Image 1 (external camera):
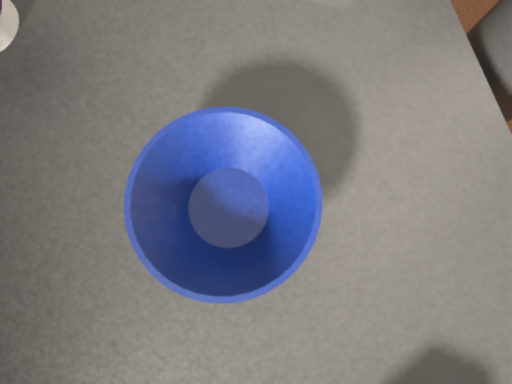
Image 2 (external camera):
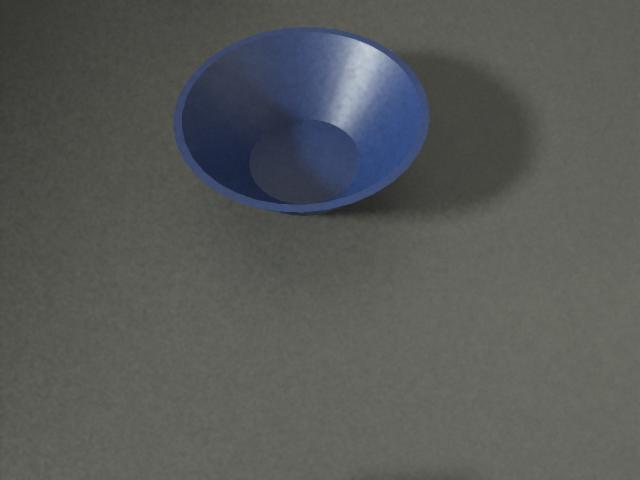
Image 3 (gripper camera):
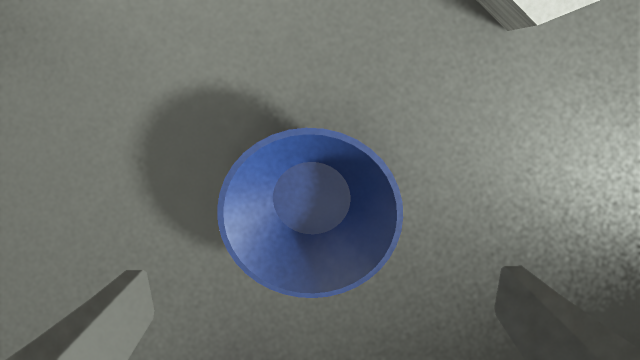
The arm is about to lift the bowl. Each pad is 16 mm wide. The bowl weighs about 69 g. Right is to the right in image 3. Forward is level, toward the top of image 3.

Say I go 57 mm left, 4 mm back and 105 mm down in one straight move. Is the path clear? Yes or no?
Yes
